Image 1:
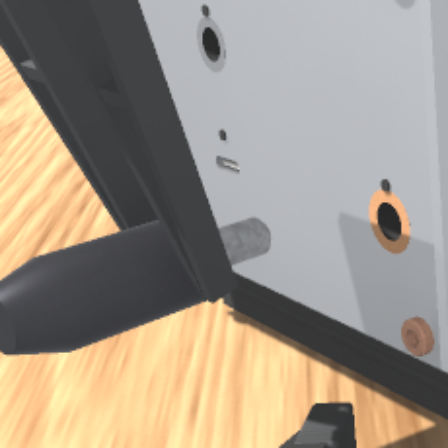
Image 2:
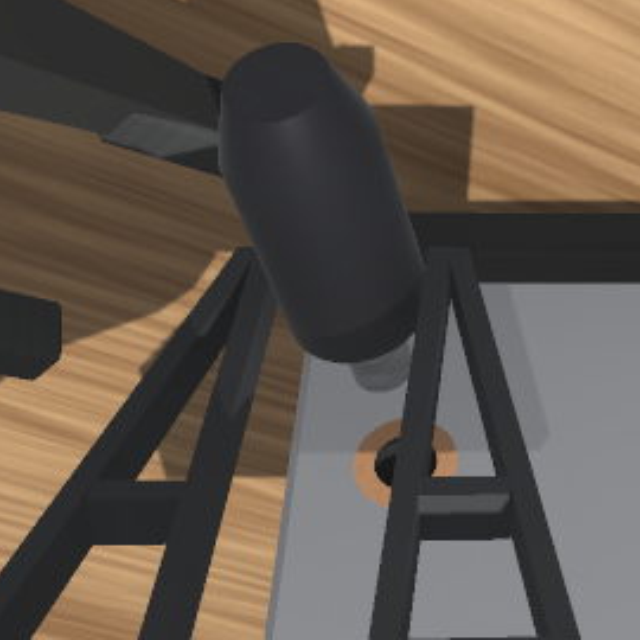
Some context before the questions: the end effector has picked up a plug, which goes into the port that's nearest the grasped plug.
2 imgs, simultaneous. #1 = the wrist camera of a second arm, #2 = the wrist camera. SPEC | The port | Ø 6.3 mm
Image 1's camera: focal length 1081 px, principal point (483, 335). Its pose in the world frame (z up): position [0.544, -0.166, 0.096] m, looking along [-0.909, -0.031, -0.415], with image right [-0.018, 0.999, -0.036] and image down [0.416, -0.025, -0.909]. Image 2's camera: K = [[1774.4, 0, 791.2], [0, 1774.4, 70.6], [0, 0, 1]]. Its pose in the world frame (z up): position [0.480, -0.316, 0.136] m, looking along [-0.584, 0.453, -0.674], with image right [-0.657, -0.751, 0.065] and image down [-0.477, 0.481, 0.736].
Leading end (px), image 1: (262, 234)
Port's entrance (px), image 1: (389, 221)
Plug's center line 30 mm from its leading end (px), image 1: (72, 298)
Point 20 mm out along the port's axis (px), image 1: (281, 254)
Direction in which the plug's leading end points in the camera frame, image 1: [0.65, -0.33, 0.69]
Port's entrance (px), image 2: (405, 462)
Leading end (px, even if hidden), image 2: (385, 371)
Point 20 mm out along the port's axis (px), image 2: (391, 352)
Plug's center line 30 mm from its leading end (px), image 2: (306, 164)
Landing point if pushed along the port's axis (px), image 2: (402, 496)
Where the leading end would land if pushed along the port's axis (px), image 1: (387, 198)

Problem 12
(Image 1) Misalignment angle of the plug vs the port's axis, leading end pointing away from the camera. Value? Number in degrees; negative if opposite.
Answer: +7

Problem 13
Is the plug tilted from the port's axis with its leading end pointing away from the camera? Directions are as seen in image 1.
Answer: Yes

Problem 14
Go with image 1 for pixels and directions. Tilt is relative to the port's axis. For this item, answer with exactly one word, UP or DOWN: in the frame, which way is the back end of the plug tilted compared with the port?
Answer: DOWN

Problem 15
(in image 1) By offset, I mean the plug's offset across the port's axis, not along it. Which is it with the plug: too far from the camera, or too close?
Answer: Too close to the camera, 1.4 mm.

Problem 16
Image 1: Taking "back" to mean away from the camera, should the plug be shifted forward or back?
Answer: back

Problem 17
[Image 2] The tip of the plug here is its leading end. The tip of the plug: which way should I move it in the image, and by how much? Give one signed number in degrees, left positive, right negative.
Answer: 7°

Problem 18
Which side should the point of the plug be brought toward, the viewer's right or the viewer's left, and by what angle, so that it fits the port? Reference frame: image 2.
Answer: The viewer's left, 7°
